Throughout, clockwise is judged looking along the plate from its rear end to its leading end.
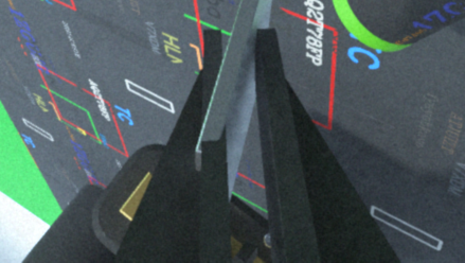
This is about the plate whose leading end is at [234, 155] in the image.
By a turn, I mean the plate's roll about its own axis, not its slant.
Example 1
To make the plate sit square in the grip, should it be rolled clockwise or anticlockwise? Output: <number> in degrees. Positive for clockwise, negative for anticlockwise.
-15
